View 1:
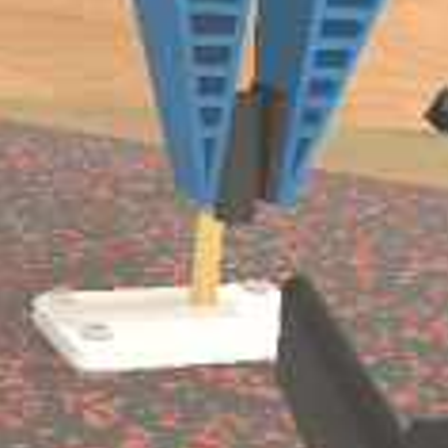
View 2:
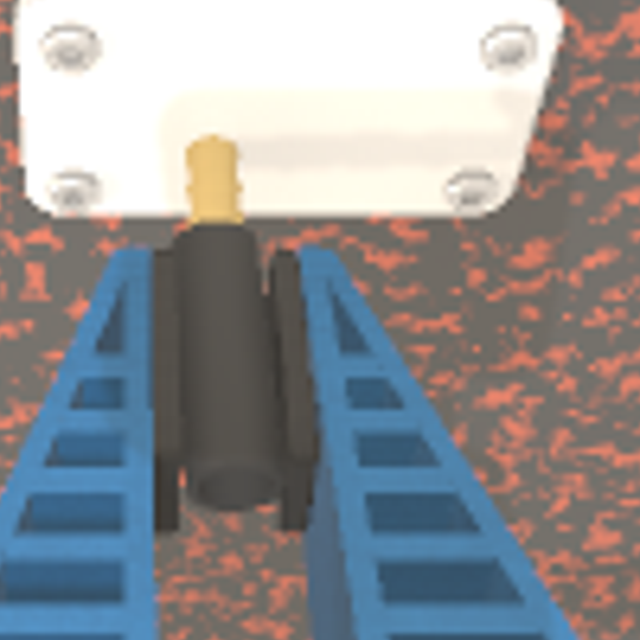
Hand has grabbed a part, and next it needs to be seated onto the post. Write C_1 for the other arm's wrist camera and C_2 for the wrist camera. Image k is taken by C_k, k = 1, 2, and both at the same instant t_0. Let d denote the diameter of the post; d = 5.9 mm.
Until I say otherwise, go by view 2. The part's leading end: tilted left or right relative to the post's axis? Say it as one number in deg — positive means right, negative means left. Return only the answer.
-1.1

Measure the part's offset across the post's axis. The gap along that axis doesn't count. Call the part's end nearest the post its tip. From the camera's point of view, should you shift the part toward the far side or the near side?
The far side
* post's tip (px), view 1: (211, 213)
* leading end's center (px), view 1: (234, 219)
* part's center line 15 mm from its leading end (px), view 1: (237, 144)
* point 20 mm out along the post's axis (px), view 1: (219, 116)
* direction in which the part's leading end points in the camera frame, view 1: [-0.02, 0.99, 0.14]
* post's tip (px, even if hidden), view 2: (221, 291)
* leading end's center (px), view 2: (213, 245)
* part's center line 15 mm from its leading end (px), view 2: (226, 382)
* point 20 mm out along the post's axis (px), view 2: (234, 468)
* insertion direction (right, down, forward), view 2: [-0.01, -0.71, 0.70]
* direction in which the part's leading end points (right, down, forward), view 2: [-0.04, -0.75, 0.67]
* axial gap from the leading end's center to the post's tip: 1.0 mm
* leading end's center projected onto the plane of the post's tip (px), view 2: (212, 237)
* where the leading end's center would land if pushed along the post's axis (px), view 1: (233, 224)
